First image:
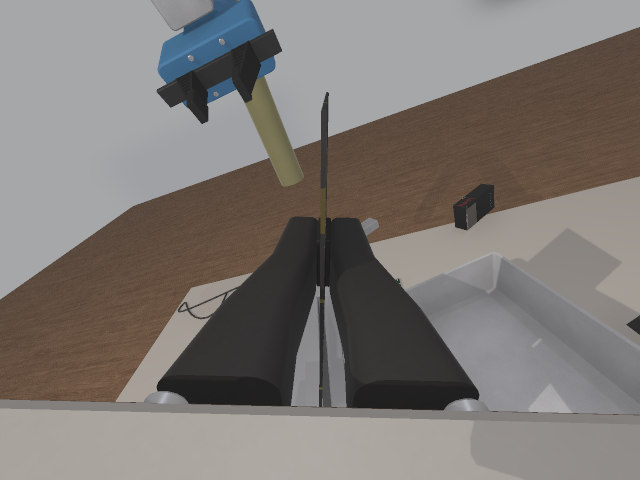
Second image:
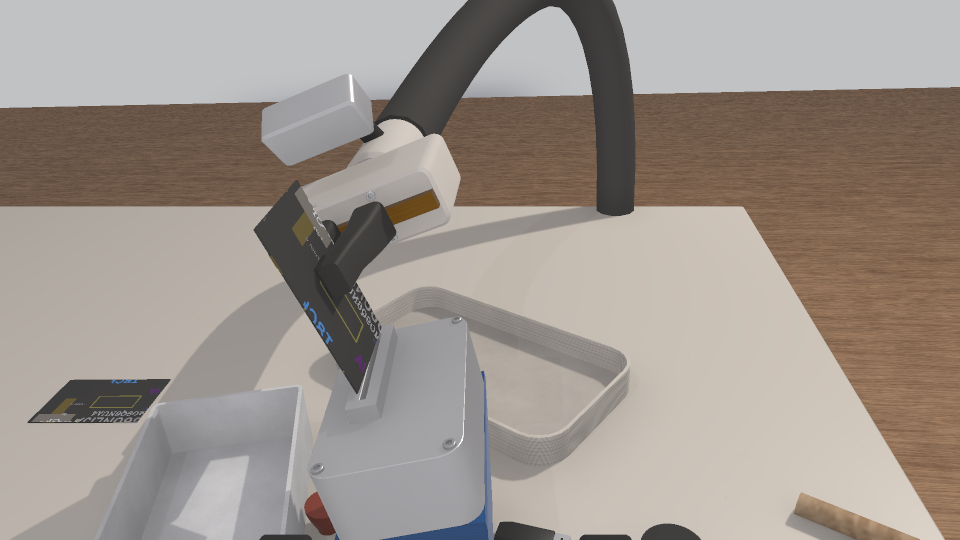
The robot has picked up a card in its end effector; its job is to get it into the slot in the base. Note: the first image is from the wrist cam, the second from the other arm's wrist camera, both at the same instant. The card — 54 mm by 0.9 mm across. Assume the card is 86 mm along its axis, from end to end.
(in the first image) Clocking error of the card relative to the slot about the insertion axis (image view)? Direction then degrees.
CW 4 deg
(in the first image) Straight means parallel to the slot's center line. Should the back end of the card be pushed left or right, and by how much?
Left, 10°
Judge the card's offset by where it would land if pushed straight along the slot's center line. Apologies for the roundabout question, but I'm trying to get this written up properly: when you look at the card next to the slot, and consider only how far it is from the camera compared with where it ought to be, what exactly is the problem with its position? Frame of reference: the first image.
It's too close to the camera
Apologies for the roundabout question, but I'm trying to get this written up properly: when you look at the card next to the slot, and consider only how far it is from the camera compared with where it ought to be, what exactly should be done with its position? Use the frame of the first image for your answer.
Move it farther from the camera
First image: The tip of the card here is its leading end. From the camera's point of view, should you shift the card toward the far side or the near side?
The far side
